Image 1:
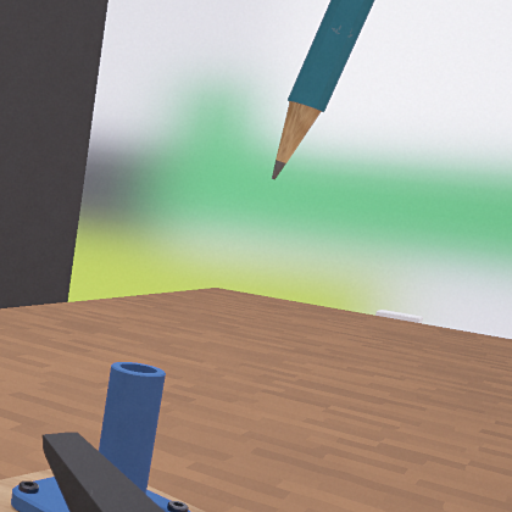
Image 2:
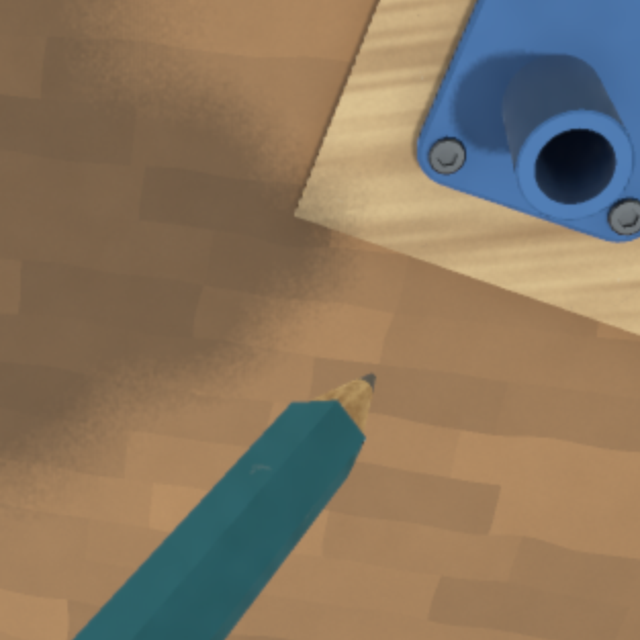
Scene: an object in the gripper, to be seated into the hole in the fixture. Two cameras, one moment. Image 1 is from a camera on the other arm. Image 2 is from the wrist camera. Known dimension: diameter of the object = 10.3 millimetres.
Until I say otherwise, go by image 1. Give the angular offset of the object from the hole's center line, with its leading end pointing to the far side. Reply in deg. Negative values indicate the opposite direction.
+5
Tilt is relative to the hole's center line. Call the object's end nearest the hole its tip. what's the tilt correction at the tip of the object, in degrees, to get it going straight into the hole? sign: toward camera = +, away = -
+5°
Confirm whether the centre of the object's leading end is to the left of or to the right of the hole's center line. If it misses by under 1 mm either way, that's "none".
Right
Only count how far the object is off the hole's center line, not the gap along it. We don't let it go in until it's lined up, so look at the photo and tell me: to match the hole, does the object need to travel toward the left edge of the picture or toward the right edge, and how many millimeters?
Toward the left edge, 28.2 mm
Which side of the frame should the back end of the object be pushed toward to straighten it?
Left
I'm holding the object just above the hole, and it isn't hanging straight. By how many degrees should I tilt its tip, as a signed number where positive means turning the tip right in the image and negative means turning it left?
13°
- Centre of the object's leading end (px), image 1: [273, 179]
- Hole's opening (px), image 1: [138, 368]
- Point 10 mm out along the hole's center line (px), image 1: [143, 335]
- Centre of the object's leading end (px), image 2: [371, 377]
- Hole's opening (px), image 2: [574, 166]
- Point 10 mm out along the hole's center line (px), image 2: [581, 184]
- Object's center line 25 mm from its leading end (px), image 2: [306, 455]
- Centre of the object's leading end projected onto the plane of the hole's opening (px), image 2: [381, 235]
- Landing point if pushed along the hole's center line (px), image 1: [236, 382]
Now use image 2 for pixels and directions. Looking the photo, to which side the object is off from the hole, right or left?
Left
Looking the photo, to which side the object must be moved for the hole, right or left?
Right
